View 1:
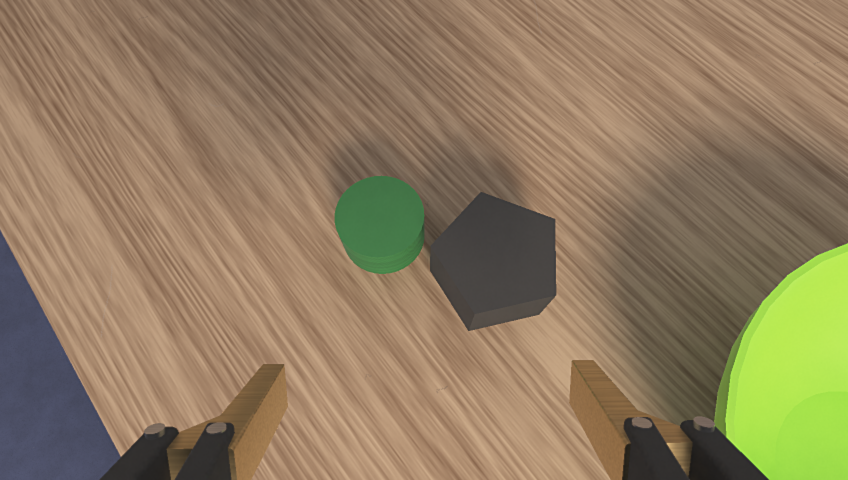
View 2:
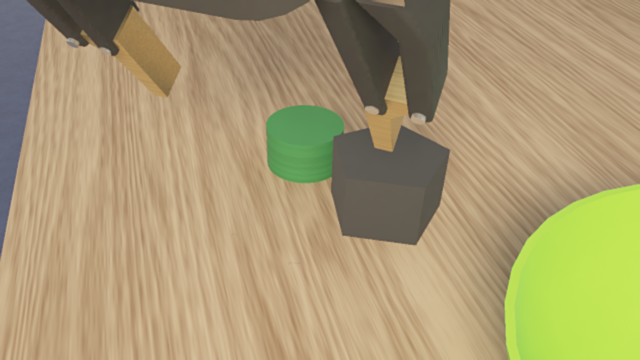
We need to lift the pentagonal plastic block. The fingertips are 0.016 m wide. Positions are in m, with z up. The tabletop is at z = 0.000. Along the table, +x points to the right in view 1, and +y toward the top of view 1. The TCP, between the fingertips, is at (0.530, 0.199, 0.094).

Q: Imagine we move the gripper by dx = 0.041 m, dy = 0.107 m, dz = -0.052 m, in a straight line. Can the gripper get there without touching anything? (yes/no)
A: yes

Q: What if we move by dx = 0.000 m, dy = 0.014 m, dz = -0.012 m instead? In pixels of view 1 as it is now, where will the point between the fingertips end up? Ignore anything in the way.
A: (428, 346)

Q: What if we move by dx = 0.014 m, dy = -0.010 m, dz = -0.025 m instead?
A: (466, 418)

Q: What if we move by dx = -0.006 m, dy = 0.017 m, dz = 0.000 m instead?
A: (411, 331)

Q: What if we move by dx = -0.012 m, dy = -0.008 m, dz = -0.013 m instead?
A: (392, 410)
